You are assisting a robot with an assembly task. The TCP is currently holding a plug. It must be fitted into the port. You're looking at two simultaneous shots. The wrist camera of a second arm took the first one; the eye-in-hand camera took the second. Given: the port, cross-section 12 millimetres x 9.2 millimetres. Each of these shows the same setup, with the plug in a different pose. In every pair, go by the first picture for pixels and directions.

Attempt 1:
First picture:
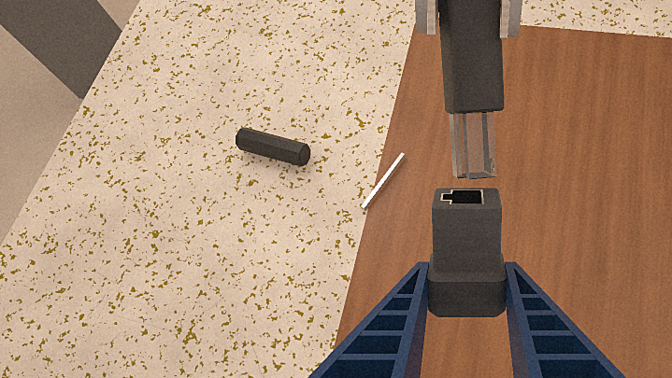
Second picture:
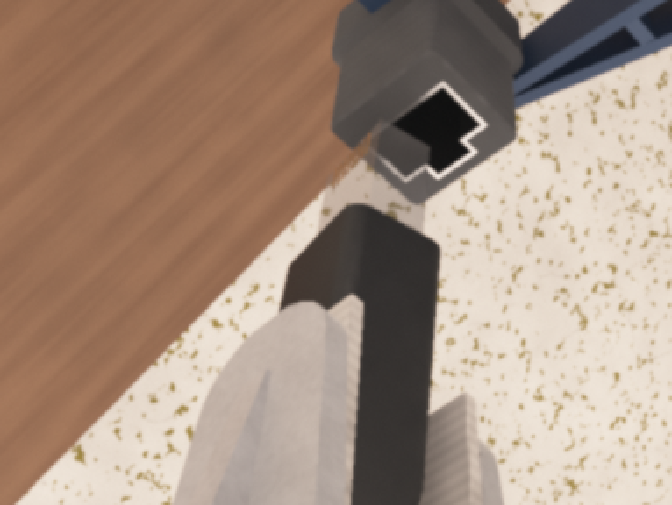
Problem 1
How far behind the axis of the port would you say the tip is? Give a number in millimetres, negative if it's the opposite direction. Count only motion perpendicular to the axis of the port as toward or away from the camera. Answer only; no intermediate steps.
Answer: +4.8
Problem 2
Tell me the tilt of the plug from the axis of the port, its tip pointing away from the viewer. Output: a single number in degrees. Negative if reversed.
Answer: -6
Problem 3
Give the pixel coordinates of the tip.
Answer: (477, 175)
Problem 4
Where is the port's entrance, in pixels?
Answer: (466, 196)

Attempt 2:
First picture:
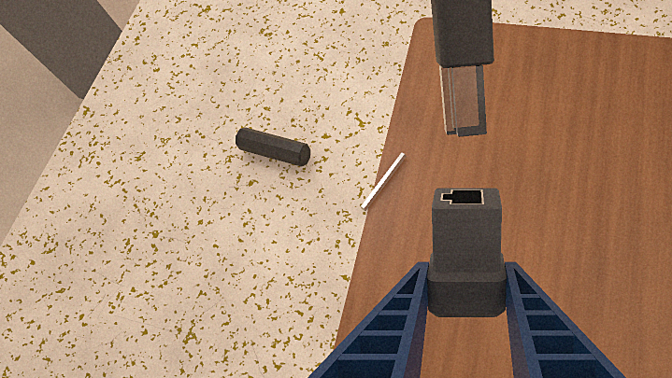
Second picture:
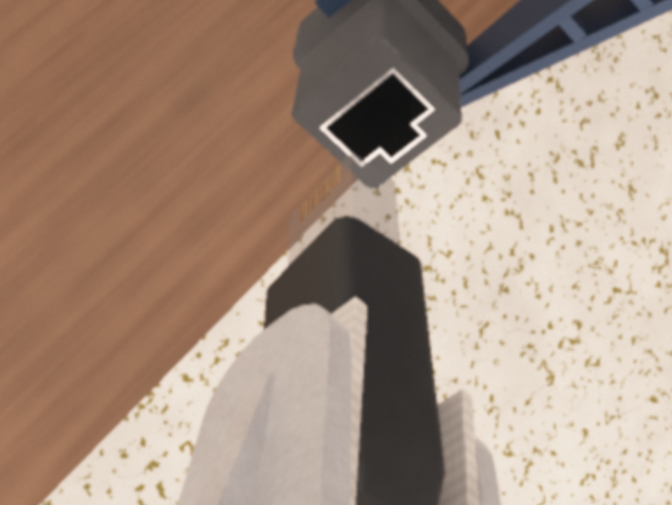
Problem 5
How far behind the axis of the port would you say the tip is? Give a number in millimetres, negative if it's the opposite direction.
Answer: +4.5
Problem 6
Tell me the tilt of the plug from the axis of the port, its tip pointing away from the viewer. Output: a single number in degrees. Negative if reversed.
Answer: +1
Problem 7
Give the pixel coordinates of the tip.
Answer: (469, 131)
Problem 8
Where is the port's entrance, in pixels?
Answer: (466, 196)

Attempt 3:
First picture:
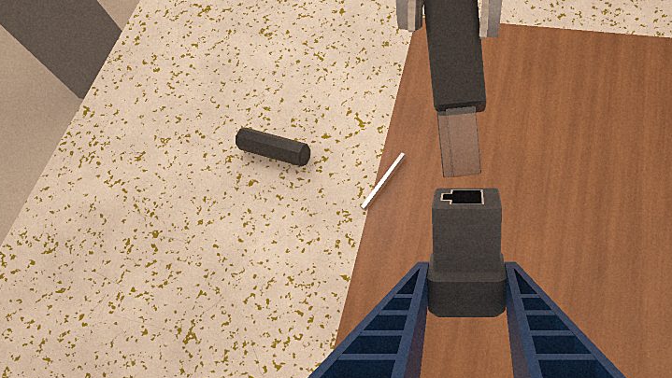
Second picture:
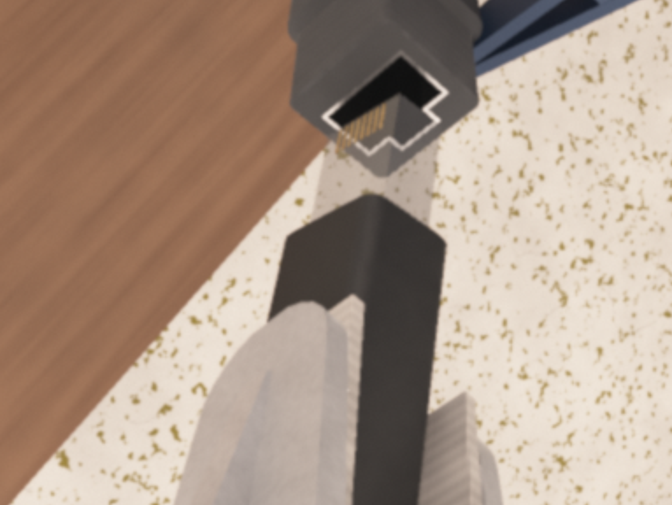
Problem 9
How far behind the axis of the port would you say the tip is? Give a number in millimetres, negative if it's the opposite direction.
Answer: 0.0
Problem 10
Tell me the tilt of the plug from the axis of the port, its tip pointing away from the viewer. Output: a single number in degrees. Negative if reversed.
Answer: -16
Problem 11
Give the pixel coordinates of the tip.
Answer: (467, 175)
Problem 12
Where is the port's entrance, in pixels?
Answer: (466, 196)

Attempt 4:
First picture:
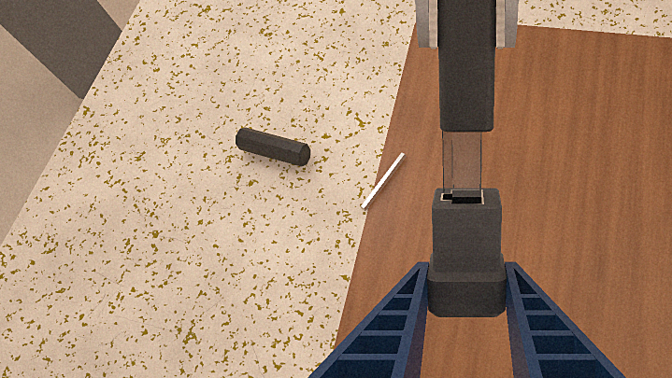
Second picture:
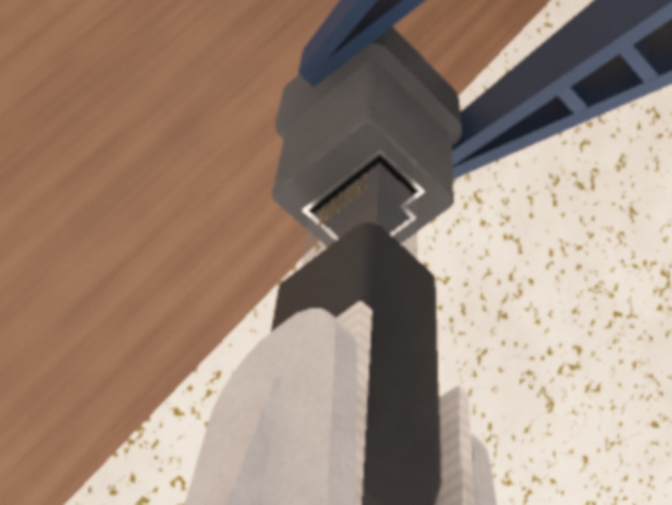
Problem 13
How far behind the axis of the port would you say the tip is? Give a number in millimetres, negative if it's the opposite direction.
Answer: 0.0
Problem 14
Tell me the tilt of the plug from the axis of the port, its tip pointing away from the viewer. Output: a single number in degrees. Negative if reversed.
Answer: 0
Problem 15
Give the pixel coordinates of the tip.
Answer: (466, 190)
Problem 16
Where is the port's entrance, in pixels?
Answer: (466, 196)
